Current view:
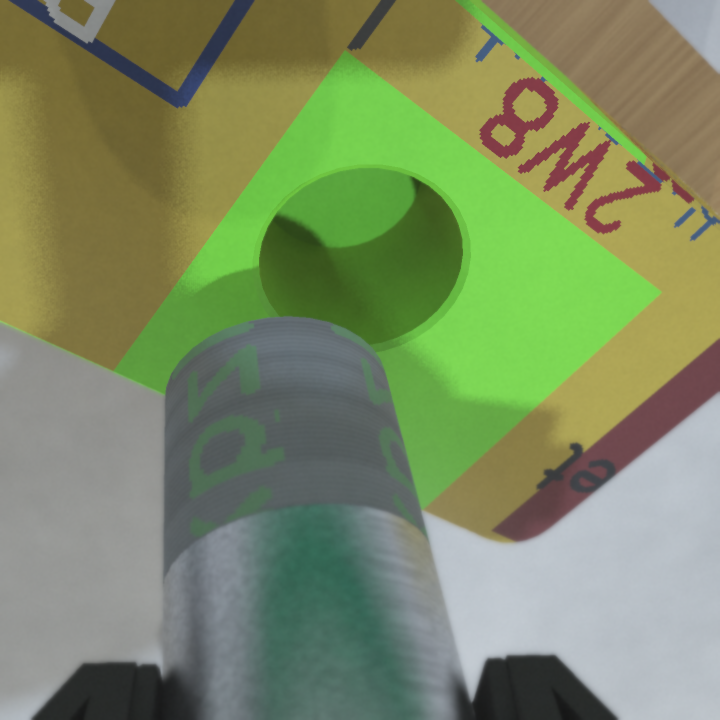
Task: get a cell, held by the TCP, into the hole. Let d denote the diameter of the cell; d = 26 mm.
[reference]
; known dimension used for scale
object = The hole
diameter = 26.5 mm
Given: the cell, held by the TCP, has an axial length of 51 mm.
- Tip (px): [278, 396]
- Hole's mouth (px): [363, 267]
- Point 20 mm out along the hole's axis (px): [387, 363]
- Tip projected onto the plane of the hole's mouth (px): [272, 324]
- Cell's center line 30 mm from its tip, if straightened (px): [294, 617]
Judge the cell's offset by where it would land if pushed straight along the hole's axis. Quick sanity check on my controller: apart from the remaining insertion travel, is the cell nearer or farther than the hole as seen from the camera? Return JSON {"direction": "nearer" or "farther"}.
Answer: {"direction": "farther"}
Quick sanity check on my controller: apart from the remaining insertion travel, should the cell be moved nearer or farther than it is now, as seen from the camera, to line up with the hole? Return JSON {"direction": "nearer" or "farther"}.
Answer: {"direction": "nearer"}
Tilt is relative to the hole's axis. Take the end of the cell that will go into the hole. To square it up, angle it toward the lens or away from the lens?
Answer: Away from the lens
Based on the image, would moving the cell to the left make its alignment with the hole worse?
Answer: Yes
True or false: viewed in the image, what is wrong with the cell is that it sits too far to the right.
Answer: False
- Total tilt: 8 deg
